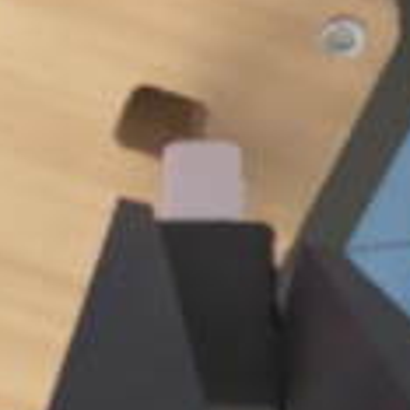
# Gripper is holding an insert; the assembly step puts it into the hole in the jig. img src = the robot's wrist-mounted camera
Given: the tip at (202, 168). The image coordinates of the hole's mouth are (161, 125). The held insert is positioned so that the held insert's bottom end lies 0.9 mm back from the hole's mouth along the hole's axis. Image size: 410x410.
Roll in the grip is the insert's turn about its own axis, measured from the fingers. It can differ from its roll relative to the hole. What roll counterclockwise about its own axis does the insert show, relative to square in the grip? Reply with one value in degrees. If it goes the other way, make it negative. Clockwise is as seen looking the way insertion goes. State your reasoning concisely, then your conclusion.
Across its tip, its midline runs from (165, 168) to (238, 168)
Square in the fingers, that would run from (166, 162) to (237, 174)
So it's rolled about 13° counterclockwise
=> 13
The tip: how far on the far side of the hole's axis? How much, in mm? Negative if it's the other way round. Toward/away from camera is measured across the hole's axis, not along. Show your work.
Tip at (202, 168), hole at (161, 125)
Gap along the axis ≈ 0.9 mm
Pushed straight in, it lands at (202, 163)
Its miss has a component of 33.4 px to the far side
Scale that way ≈ 7.71 px/mm
Offset = 33.4 / 7.71 = 4.3 mm
=> 4.3
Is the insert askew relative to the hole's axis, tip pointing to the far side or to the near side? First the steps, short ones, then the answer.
If it were straight, the insert would be seen about 37° from end-on
It's seen about 45° from end-on
Its back end leans 45 - 37 = 8° to the far side, so its tip points to the near side
=> near side
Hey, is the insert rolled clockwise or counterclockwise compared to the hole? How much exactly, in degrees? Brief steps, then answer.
Across its tip, its midline runs from (165, 168) to (238, 168)
Matched to the hole, that would run from (167, 159) to (236, 177)
So it's rolled about 20° counterclockwise
=> counterclockwise, 20°
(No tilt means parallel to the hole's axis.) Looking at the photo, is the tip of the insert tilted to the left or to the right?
To the left.
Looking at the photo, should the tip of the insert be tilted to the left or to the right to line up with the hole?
To the right.
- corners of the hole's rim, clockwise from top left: (136, 80), (214, 107), (185, 169), (109, 143)
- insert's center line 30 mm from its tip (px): (206, 402)
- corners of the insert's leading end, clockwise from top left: (165, 141), (239, 142), (237, 194), (165, 193)
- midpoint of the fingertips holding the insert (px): (208, 290)
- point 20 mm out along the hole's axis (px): (147, 249)
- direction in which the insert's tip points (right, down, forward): [0.03, -0.62, 0.79]
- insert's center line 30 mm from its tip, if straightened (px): (187, 368)
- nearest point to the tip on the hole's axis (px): (160, 130)
